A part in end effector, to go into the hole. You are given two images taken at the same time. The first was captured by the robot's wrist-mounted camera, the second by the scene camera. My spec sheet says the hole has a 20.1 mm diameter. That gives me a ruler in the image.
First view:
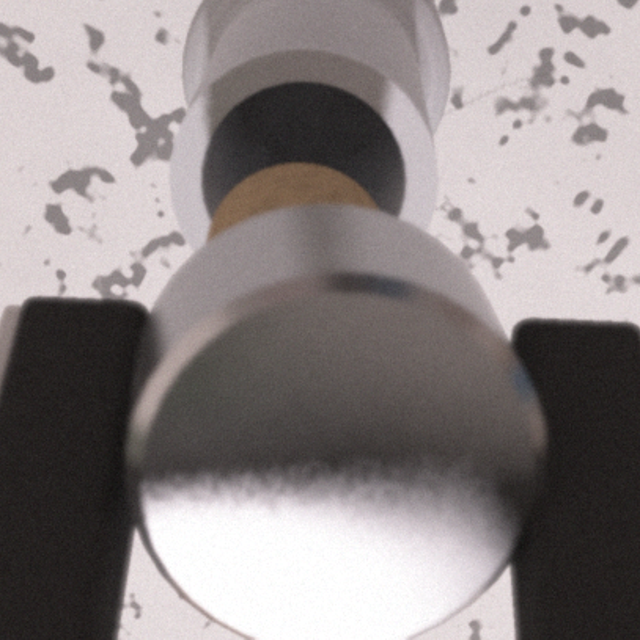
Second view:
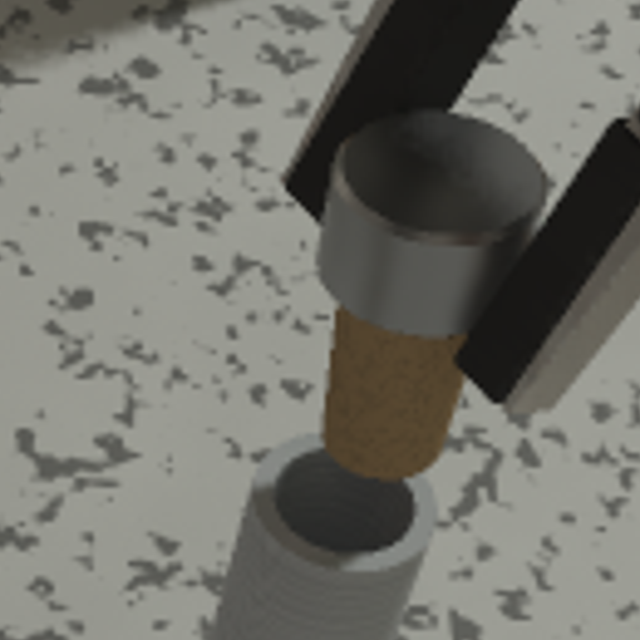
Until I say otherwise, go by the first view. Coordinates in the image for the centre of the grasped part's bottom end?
[297, 250]
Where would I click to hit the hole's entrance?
[303, 181]
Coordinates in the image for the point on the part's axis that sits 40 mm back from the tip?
[333, 445]
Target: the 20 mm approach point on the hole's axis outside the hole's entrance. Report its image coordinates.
[295, 245]
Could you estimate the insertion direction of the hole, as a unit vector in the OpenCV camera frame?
[0.04, -0.28, 0.96]
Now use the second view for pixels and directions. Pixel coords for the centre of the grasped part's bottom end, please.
[381, 438]
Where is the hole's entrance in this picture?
[344, 500]
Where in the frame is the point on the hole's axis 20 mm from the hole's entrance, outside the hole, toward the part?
[376, 400]
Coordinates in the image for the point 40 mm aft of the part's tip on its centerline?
[435, 201]
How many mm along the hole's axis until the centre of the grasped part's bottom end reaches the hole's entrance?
10.9 mm
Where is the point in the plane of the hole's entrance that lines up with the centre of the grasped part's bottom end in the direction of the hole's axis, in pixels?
[364, 491]
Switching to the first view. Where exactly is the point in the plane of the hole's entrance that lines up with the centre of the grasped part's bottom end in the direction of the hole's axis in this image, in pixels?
[301, 215]
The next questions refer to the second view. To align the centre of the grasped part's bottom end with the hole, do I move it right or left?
Left
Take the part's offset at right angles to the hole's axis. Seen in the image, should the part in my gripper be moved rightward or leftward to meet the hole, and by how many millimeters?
Leftward, 2.3 mm
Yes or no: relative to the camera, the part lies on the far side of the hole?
Yes
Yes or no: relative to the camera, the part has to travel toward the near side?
Yes
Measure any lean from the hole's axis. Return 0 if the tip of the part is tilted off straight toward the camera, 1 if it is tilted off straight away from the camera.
0
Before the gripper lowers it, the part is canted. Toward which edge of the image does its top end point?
Left
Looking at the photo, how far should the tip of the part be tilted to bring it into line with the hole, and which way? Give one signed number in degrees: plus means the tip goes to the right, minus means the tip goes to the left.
-4°
